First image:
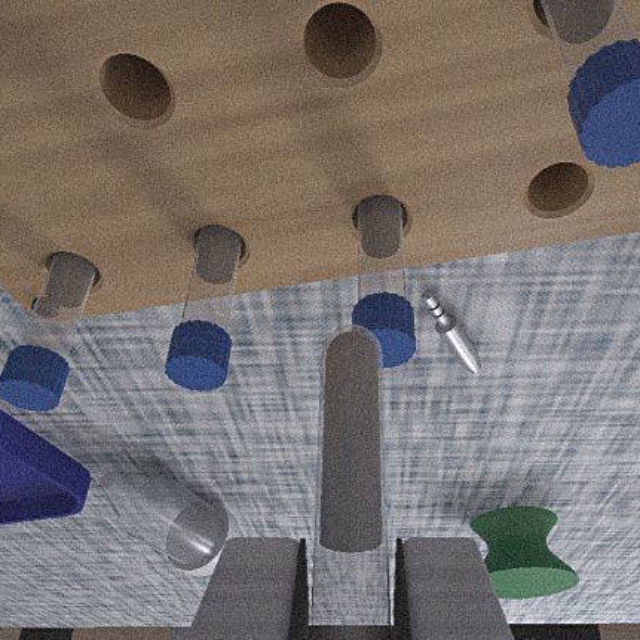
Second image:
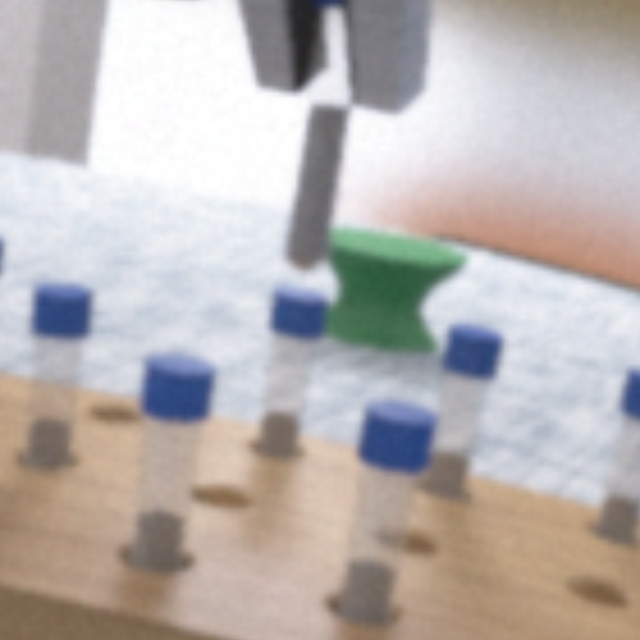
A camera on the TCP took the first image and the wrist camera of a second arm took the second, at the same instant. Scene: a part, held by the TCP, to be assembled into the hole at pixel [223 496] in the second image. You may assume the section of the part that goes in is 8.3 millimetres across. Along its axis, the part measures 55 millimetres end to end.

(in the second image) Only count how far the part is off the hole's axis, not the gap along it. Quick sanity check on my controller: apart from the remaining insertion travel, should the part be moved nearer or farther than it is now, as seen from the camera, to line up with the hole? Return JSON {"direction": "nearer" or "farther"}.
{"direction": "nearer"}
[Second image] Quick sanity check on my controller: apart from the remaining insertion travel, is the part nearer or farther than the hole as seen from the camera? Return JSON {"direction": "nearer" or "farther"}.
{"direction": "farther"}
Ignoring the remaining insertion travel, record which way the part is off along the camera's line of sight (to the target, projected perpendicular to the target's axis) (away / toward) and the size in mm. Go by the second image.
Away, 19 mm
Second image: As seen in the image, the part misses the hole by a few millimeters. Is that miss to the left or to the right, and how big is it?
To the right, 8 mm
